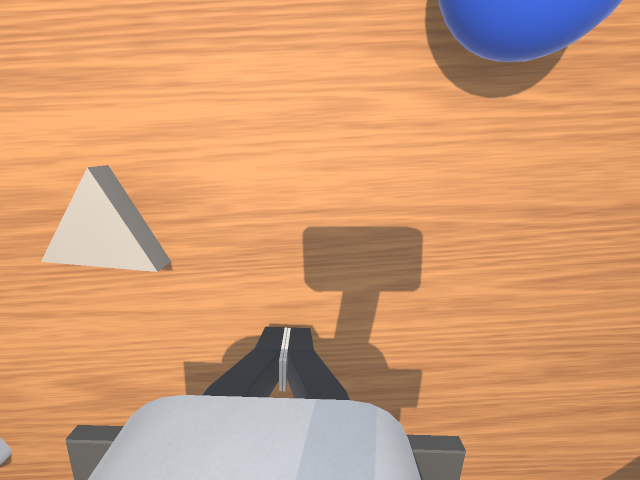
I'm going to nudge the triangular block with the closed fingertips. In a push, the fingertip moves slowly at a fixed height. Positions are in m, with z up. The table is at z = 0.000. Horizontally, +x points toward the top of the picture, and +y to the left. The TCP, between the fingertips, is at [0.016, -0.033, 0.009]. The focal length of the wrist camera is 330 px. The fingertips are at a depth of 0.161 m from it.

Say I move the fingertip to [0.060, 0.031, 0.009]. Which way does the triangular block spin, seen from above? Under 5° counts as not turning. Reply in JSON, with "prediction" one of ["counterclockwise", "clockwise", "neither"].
{"prediction": "neither"}

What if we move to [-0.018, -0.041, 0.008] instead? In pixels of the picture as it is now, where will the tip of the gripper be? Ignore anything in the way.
[305, 397]

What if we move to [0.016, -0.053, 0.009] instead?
[327, 341]

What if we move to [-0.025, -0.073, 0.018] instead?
[367, 423]
